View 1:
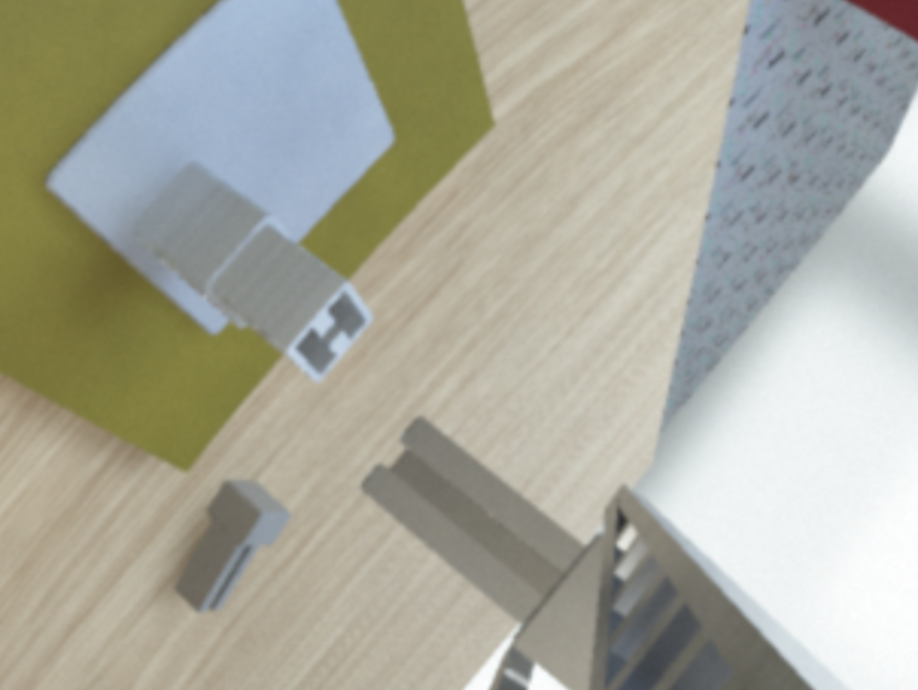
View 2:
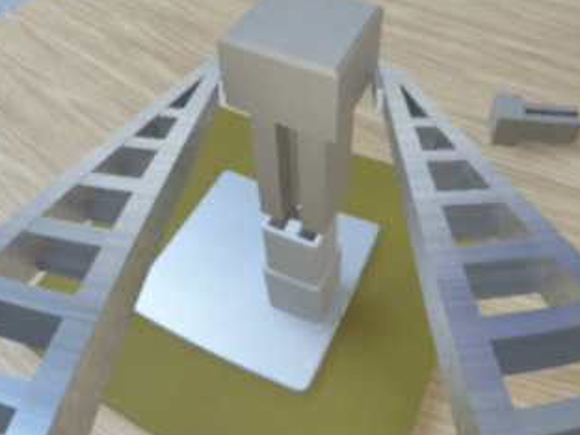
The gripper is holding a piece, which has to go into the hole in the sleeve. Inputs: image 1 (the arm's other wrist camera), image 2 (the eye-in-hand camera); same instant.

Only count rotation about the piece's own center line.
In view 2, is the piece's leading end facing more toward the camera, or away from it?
away

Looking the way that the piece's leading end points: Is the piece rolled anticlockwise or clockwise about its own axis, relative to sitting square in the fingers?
clockwise

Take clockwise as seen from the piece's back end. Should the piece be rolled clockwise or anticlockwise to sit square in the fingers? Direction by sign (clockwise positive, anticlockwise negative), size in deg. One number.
-22

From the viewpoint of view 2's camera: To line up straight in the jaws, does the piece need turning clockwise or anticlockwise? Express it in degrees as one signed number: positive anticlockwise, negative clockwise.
22
